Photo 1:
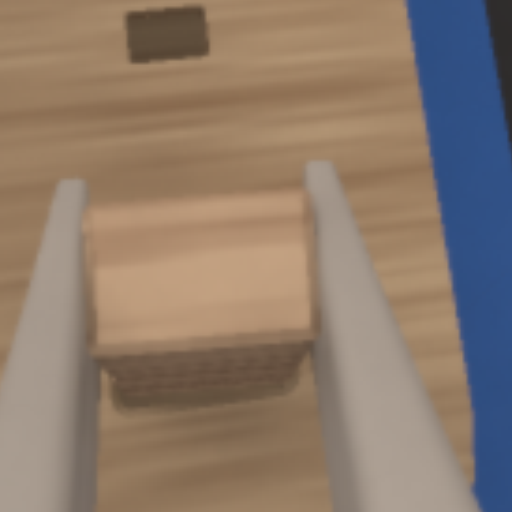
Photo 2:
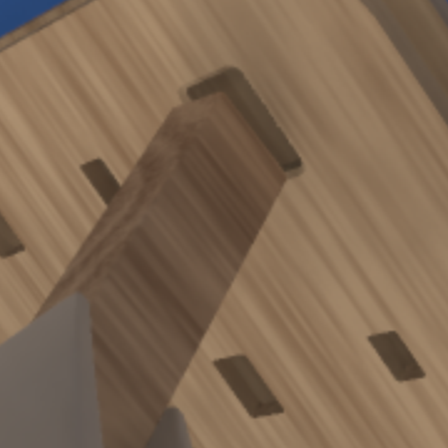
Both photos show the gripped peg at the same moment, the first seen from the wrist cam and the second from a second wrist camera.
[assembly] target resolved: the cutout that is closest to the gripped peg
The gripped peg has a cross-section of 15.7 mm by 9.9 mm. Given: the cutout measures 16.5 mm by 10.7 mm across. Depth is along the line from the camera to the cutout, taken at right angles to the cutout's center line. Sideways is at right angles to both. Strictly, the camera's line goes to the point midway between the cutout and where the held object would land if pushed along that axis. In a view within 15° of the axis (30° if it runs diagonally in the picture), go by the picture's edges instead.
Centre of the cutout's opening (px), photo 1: (201, 338)
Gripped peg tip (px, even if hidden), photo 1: (204, 334)
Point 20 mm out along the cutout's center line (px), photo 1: (230, 316)
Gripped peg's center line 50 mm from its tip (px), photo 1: (201, 281)
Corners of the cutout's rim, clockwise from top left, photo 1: (109, 291), (278, 269), (293, 385), (121, 410)
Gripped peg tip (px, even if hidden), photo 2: (231, 140)
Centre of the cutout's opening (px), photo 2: (240, 129)
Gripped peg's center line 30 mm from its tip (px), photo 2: (134, 303)
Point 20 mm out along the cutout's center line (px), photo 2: (167, 215)
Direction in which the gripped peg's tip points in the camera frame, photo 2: [0.43, -0.55, 0.71]
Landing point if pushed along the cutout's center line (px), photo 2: (239, 130)
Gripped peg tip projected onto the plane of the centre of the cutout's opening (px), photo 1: (201, 336)
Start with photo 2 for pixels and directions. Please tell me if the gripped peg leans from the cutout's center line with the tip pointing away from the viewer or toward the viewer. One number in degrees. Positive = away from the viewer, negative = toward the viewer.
-2.7
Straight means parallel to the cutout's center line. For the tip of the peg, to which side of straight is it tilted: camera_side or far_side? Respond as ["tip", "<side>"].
["tip", "camera_side"]
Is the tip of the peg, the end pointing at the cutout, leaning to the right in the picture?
No
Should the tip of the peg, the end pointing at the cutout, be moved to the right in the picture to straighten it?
Yes
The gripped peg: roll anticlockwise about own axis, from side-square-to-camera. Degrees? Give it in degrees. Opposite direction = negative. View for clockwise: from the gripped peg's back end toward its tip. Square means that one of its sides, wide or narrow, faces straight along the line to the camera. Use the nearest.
-30.7
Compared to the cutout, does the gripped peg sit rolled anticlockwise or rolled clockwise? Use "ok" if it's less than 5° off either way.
ok
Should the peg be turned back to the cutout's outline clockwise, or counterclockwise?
counterclockwise
